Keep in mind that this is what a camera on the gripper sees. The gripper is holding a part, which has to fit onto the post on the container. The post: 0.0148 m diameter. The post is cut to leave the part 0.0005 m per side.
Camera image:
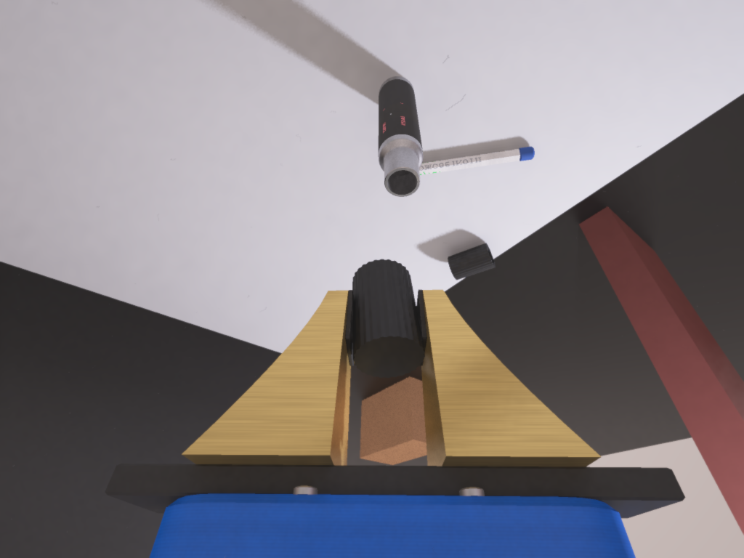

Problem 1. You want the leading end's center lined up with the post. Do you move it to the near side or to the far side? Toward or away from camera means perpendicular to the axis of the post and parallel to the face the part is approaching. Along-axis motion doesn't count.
Near side

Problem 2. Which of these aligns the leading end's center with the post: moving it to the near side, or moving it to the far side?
Near side

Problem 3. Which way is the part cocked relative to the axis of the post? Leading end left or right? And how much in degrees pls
Left, 4°

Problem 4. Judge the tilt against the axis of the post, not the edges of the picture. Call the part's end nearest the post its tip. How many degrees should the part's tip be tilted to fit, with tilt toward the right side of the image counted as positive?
4°

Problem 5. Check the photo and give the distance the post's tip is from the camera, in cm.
15.3 cm

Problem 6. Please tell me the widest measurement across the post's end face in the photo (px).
36 px

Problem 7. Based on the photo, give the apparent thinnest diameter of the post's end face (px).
30 px

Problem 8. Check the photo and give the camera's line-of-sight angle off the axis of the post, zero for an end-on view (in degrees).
36°

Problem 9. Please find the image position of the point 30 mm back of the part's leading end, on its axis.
(388, 353)

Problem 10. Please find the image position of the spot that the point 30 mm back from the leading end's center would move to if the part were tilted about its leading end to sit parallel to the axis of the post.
(381, 360)

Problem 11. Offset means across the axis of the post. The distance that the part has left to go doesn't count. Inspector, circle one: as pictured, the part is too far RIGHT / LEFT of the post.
Left

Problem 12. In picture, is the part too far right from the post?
No

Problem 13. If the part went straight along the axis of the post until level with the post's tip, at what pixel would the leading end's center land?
(381, 200)

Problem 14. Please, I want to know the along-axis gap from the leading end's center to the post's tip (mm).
44.5 mm

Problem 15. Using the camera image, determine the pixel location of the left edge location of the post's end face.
(384, 183)

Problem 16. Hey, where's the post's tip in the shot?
(402, 182)

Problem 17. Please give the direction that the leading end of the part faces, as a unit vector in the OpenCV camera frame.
[-0.05, -0.67, 0.74]

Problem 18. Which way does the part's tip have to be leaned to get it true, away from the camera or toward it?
Toward

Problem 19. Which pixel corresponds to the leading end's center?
(381, 281)
